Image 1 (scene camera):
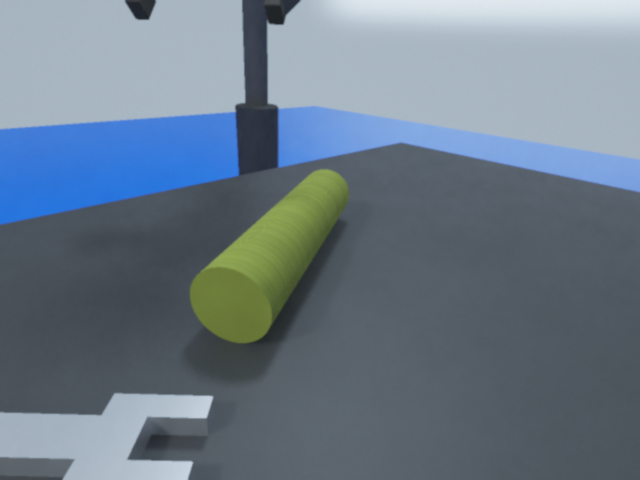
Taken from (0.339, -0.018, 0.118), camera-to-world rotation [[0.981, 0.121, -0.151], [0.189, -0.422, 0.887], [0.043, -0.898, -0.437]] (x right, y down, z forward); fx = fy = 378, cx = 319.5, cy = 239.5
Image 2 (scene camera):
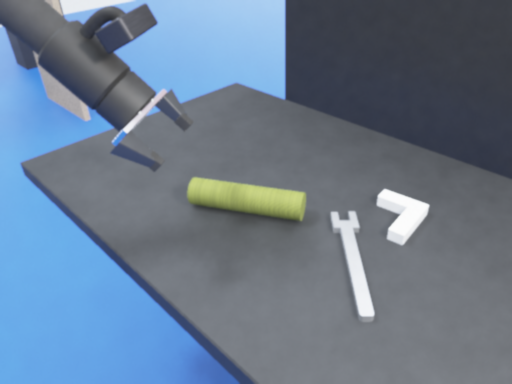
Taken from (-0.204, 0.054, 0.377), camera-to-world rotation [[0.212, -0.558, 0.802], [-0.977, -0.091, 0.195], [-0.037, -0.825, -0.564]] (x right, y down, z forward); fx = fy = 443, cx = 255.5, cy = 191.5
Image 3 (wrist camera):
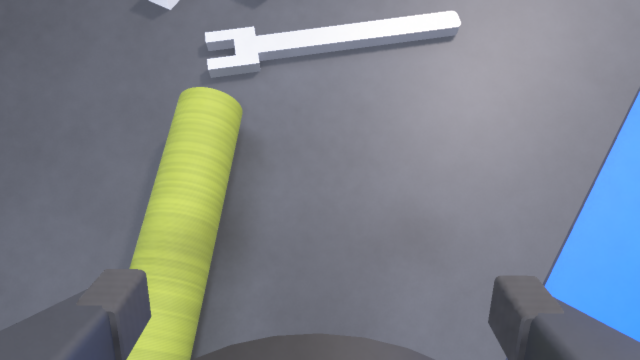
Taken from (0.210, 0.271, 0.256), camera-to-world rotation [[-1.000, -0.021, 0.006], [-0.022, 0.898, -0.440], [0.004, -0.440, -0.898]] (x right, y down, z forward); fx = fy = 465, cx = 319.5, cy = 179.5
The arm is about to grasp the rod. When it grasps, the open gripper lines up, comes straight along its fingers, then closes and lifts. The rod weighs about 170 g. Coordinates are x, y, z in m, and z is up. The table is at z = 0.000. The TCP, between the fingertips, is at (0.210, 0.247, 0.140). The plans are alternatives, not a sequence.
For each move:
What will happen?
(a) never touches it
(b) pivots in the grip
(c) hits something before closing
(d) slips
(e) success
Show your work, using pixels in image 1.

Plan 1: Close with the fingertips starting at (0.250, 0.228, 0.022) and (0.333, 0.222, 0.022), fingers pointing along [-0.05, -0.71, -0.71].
Open fingertips: (257, 201) and (372, 217)
Their height above the table: 0.022 m
Way in: clear.
The fingers overlap it by 0.029 m from their tips.
Width at the pads: 0.038 m
Once gripped, the pads press on it head-on.
Weight: about 170 g
Center of mass: (292, 232)
The pads can hold that.
Answer: e

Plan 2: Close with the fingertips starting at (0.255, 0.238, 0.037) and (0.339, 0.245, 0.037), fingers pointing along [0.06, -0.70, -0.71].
Open fingertips: (269, 177) and (385, 186)
Their height above the table: 0.037 m
Way in: clear.
The fingers overlap it by 0.008 m from their tips.
They meet a corner or a slope.
That's too steep for friction to hold.
Answer: d

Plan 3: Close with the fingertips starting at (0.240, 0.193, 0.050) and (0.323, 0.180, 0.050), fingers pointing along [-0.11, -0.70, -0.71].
Open fingertips: (222, 175) and (354, 196)
Their height above the table: 0.050 m
Way in: clear.
Between the pads: nothing. They close 0.010 m to the side of it.
Answer: a
